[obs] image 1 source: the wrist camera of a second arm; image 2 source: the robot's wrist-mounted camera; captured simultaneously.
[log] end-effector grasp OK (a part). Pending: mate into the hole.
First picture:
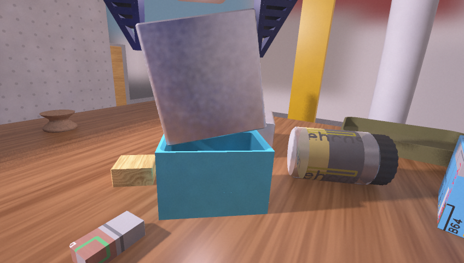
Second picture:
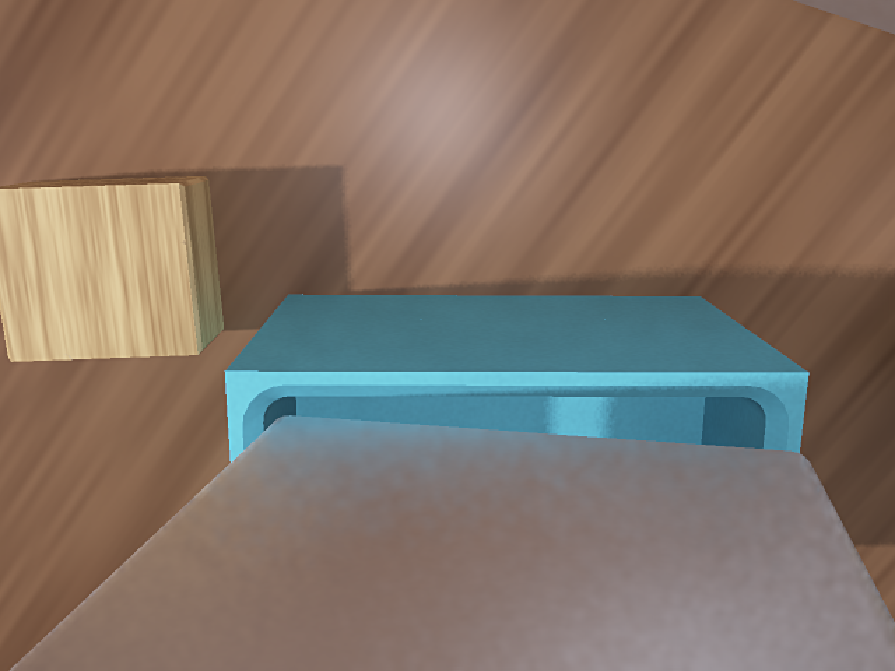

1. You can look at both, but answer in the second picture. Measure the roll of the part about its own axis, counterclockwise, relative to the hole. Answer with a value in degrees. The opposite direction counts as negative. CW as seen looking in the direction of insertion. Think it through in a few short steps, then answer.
Across its leading end, its midline runs from [285, 559] to [786, 608]
Matched to the hole, that would run from [285, 559] to [786, 608]
So it's rolled about 0°
Answer: 0

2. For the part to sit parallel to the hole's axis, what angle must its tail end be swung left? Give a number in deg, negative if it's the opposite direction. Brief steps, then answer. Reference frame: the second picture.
Leading end at [524, 582]
10 mm back along its center line: [514, 634]
If it were straight, that would be at [533, 633]
The difference has a component of 19.0 px left
At about 9.76 px/mm, that's 19.0 / 9.76 = 1.9 mm
Its tail end leans asin(1.9 / 10) = 11° that way, so its leading end points right
Answer: -11

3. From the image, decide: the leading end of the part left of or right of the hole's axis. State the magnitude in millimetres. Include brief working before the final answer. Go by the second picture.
Leading end at [524, 582], hole at [514, 552]
Gap along the axis ≈ 7.3 mm
Pushed straight in, it lands at [518, 551]
Its miss has a component of 4.5 px right
Scale that way ≈ 8.23 px/mm
Offset = 4.5 / 8.23 = 0.5 mm
Answer: 0.5 mm right

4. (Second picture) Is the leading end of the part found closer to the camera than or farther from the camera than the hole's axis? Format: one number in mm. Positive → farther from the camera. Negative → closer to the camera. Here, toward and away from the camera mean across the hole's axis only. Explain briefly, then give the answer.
The second picture: leading end at [524, 582], hole at [514, 552]
The first picture: leading end at [215, 127], hole at [214, 138]
Let g be the gap along the axis, d the offset away from the second picture's camera, and s the offset to the right in the second picture
s ≈ 0.5 mm
In the second picture it looks 3.5 mm out along the axis: 0.48 g + 0.88 d = 3.5
In the first picture it looks 6.9 mm out along the axis: 0.94 g - 0.32 d + 0.09 s = 6.9
Solving: g = 7.3 mm, d = 0.0 mm
Answer: 0.0
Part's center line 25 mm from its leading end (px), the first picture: [208, 89]
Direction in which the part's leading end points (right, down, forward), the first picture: [0.14, 0.93, 0.34]
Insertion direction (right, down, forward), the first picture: [-0.05, 0.95, 0.30]
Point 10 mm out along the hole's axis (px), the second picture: [521, 596]
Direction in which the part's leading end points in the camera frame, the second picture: [0.17, -0.27, 0.95]
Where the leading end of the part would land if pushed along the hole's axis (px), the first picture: [215, 138]

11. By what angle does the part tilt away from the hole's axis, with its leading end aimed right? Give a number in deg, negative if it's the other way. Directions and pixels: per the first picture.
11

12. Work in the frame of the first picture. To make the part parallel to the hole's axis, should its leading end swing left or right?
Left
